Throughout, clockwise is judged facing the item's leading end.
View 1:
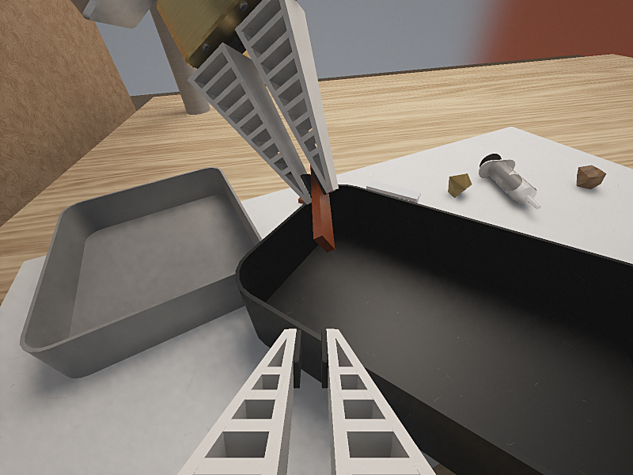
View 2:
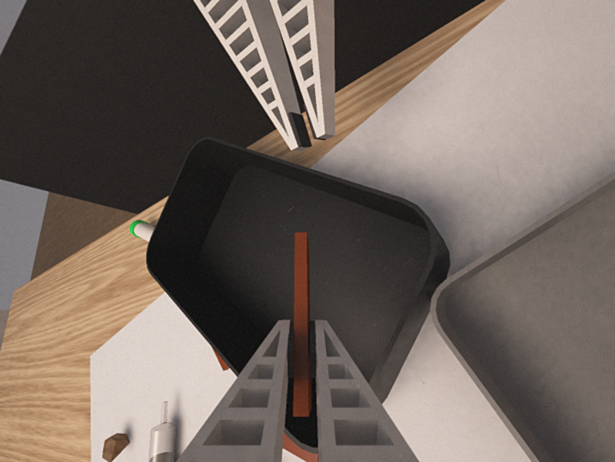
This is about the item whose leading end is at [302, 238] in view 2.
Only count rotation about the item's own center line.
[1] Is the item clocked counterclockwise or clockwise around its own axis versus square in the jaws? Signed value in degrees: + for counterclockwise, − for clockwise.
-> -5
